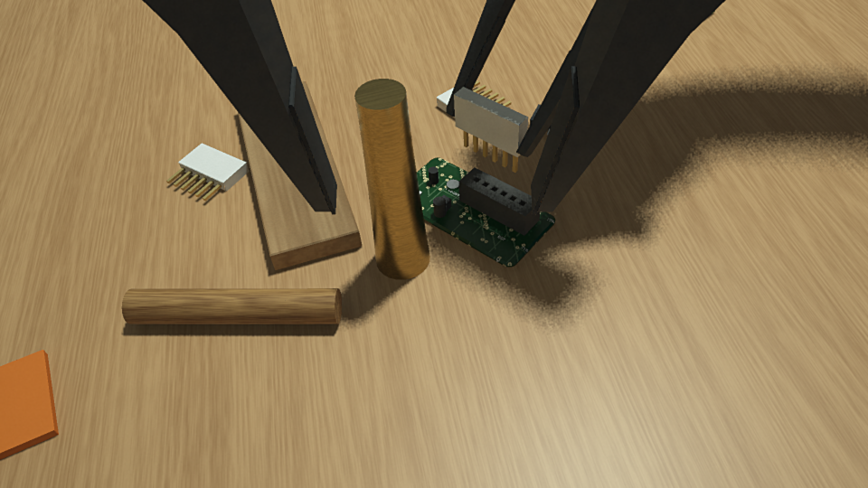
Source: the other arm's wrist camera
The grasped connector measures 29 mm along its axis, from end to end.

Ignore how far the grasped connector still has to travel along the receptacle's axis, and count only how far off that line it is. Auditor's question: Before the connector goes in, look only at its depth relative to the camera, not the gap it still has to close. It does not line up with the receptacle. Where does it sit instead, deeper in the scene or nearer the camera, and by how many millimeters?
Nearer the camera, 5 mm

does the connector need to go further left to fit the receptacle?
no

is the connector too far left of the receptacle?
yes

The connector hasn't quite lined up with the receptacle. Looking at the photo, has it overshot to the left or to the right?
It has overshot to the left.

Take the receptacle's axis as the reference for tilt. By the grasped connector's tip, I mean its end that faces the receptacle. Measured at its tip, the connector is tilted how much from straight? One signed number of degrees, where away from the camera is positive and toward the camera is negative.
+2°

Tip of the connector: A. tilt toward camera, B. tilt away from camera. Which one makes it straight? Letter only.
A
